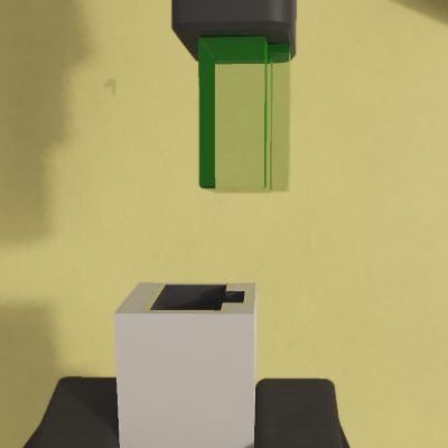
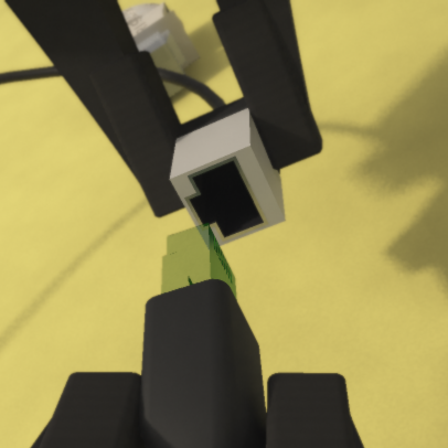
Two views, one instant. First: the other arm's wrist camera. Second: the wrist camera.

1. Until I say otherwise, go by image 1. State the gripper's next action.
Swing the held Ethernet plug's back end 7.7° to the near side, pivoting on its tip. Turn it 4.2° counterclockwise, as seen from its back end. Move the held Ethernet plug 5.2 mm left and 1.2 mm to the near side. Then slide it straight in.
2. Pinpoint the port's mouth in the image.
(191, 296)
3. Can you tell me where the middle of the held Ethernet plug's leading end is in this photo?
(237, 191)
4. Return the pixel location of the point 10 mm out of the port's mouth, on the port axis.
(189, 205)
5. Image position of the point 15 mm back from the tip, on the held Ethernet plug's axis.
(238, 48)
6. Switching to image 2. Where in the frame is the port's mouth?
(228, 200)
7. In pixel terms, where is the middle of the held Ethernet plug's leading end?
(202, 256)
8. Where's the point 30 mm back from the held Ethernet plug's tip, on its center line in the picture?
(206, 411)
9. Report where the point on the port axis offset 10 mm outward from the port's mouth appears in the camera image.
(228, 231)
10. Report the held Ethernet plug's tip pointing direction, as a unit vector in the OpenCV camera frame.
[-0.06, -0.68, 0.73]
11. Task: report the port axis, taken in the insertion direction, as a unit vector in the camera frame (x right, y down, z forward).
[0.00, -0.58, 0.81]
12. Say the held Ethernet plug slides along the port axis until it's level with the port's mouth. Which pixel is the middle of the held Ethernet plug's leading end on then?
(204, 219)
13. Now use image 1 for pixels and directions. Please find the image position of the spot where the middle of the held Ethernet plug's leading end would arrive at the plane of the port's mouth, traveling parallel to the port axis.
(238, 293)
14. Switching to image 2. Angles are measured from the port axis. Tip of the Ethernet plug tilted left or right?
Left
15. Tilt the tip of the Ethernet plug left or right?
Right
